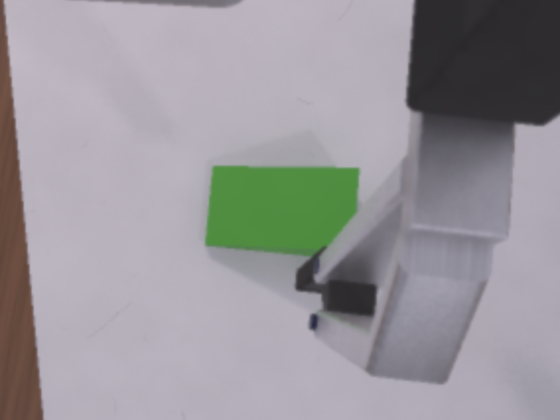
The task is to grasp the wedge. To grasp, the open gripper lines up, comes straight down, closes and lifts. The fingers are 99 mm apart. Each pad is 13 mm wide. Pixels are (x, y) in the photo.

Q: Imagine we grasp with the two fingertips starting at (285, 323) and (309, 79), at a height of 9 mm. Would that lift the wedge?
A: Yes.
